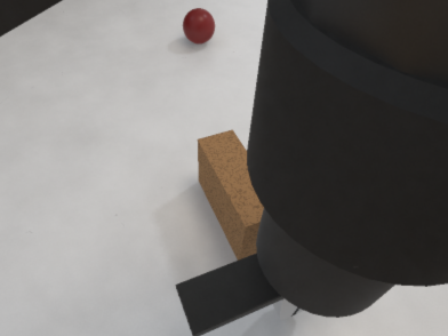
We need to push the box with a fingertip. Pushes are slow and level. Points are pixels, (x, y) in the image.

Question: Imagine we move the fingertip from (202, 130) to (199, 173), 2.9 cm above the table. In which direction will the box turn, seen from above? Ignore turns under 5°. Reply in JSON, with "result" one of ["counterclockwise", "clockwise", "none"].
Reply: {"result": "counterclockwise"}

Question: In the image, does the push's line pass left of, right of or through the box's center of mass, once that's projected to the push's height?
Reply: Left of it
